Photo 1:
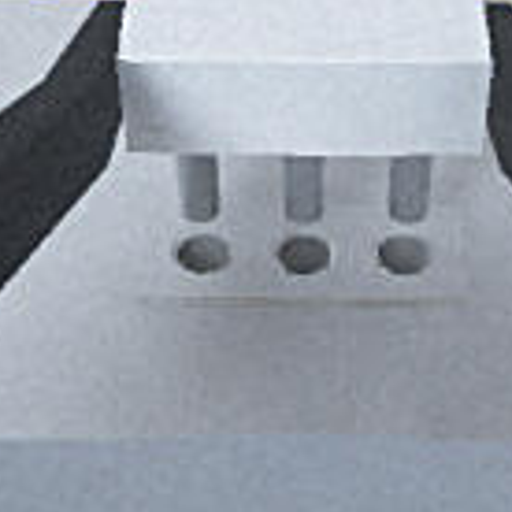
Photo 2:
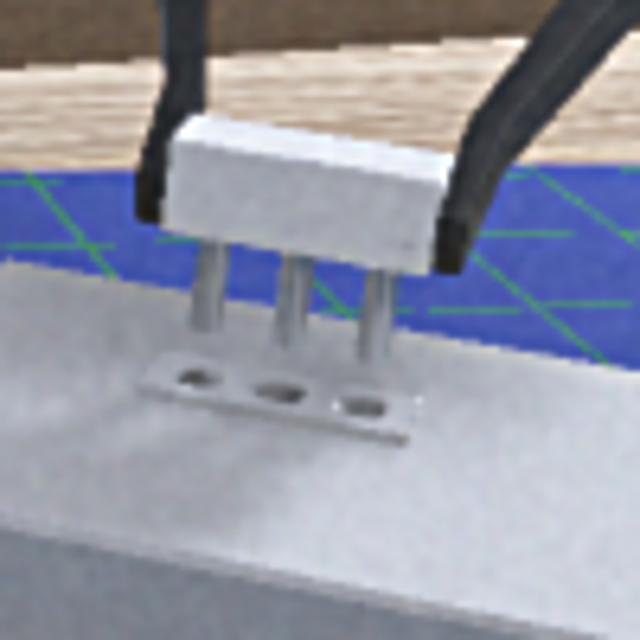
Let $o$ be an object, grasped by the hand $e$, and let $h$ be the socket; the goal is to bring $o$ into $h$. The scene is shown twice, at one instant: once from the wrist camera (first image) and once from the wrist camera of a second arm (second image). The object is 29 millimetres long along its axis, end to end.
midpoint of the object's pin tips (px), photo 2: (287, 342)
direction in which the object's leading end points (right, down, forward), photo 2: [-0.07, 0.90, 0.43]
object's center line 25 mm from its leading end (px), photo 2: (310, 173)
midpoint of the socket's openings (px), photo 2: (280, 391)
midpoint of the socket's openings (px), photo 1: (304, 250)
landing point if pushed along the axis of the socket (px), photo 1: (303, 251)
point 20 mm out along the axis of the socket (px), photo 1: (304, 132)
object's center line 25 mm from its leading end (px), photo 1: (304, 46)
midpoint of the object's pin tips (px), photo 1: (303, 209)
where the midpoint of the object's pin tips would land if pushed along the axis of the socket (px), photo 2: (280, 391)
